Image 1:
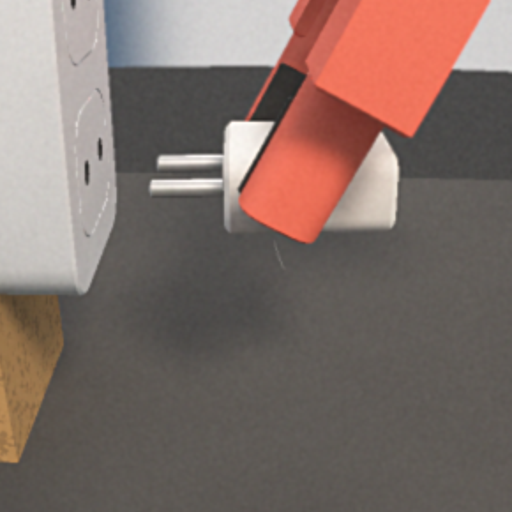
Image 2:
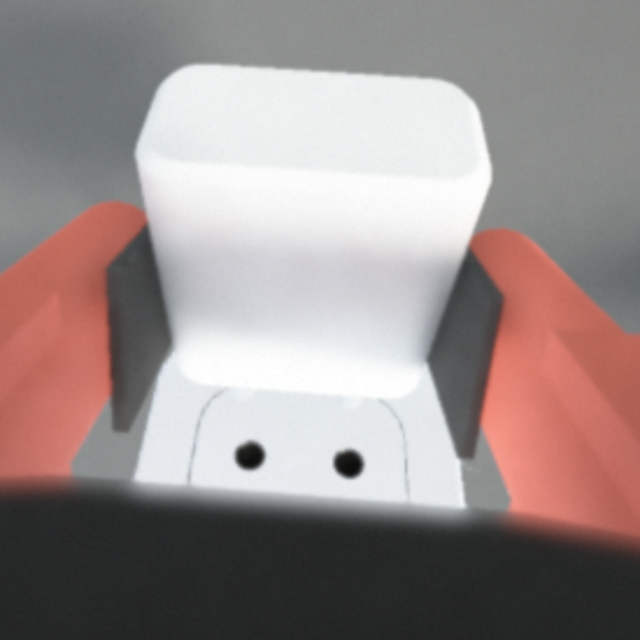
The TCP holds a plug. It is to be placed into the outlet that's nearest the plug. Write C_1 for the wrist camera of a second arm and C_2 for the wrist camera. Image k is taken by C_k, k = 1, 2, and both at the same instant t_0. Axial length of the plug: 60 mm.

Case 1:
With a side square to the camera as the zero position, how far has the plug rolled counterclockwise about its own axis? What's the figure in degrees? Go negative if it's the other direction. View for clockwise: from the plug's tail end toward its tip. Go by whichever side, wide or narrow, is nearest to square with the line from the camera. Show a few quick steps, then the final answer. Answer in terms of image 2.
Across its tip, its midline runs from (231, 390) to (360, 400)
Square to the camera, that would run from (231, 390) to (360, 400)
So it's rolled about 0°
Answer: 0
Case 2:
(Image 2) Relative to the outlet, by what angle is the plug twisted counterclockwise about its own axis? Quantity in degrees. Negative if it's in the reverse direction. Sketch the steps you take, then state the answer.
Across its tip, its midline runs from (231, 390) to (360, 400)
Matched to the outlet, that would run from (231, 390) to (360, 400)
So it's rolled about 0°
Answer: 0
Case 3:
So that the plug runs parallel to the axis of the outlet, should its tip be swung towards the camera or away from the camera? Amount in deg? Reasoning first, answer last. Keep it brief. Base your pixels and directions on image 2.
Tip at (295, 395)
50 mm back along its center line: (310, 186)
If it were straight, that would be at (310, 186)
The difference has a component of 0.0 px towards the camera
At about 5.65 px/mm, that's 0.0 / 5.65 = 0.0 mm
Its tail end leans asin(0.0 / 50) = 0° that way
Answer: 0 deg
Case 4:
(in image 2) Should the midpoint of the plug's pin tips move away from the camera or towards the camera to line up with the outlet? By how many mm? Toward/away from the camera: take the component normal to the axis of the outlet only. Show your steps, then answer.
Image 2: tip at (295, 395), outlet at (299, 459)
Image 1: tip at (154, 176), outlet at (93, 160)
Let g be the gap along the axis, d the offset away from image 2's camera, and s the offset to the right in image 2
s ≈ -1.7 mm
In image 2 it looks 10.8 mm out along the axis: 0.4 g + 0.92 d + 0.02 s = 10.8
In image 1 it looks 15.6 mm out along the axis: 0.98 g + 0.06 d - 0.18 s = 15.6
Solving: g = 15.3 mm, d = 5.1 mm
Answer: Towards, 5.1 mm
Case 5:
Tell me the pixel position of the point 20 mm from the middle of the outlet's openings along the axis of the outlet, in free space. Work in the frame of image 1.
(170, 159)
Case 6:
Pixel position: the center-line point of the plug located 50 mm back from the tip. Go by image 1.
(347, 173)
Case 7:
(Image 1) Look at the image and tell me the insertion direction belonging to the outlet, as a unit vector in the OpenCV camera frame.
[-0.99, 0.01, 0.11]
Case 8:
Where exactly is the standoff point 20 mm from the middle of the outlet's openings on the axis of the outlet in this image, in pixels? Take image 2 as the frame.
(304, 409)
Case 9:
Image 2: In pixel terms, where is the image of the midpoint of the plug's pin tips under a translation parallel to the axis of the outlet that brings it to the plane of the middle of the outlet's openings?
(292, 433)
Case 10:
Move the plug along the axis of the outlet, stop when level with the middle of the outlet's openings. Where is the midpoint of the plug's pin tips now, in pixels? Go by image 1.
(96, 177)
